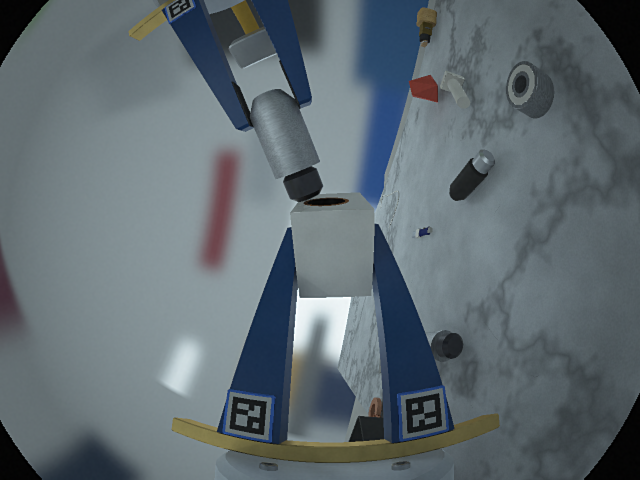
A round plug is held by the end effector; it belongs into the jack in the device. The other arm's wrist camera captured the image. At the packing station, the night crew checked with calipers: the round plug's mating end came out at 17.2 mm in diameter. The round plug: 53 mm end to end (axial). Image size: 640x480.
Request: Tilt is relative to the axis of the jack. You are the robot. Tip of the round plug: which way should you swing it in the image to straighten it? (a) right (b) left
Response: b

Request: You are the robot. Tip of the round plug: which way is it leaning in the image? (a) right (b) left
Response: a

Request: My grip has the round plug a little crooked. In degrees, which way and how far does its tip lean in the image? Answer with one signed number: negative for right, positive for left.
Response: -17°

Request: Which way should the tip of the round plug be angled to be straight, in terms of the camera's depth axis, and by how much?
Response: Toward the camera, 3°

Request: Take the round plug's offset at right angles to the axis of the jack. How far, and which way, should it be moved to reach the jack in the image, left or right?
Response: 8.3 mm right

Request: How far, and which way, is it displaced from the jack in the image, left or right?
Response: 8.3 mm left

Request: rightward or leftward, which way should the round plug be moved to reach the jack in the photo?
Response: rightward
